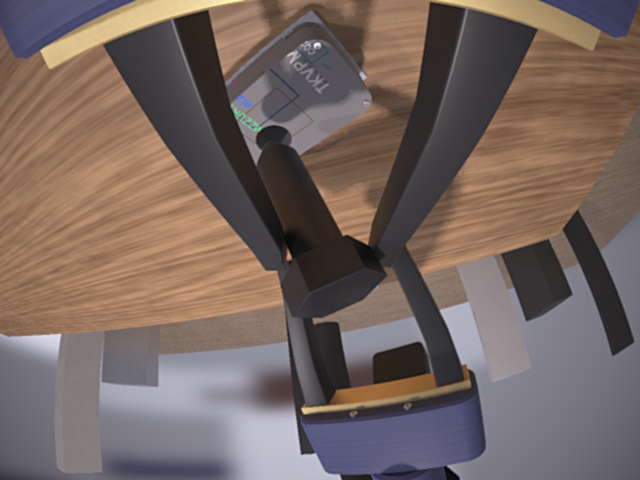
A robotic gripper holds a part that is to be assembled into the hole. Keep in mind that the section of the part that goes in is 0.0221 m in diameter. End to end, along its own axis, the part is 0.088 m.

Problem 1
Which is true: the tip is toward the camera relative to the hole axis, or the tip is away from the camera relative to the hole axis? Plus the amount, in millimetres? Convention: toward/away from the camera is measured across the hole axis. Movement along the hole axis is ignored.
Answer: Toward, 13.8 mm

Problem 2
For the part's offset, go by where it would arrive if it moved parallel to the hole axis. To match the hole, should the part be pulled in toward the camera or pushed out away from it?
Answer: Pushed out

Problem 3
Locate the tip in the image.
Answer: [270, 147]

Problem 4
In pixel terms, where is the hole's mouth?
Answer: [273, 139]

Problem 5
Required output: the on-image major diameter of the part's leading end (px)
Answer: 16 px

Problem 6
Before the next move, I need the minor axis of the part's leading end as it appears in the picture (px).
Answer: 12 px

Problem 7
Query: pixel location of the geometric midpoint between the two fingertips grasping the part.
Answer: [328, 256]

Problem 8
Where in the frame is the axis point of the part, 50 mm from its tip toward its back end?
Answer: [303, 217]

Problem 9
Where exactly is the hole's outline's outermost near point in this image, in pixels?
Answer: [273, 125]

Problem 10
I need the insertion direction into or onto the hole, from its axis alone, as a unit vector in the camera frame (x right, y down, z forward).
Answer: [-0.13, -0.84, 0.53]

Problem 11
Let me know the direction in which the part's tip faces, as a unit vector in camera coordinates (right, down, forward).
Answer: [-0.38, -0.79, 0.49]

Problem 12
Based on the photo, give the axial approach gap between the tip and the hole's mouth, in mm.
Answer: 24.2 mm

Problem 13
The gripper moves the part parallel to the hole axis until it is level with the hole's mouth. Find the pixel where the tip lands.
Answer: [270, 121]

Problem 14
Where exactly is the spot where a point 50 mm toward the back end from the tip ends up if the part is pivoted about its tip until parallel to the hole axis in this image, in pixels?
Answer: [272, 224]

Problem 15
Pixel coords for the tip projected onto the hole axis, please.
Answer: [274, 166]

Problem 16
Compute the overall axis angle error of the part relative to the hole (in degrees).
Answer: 15°
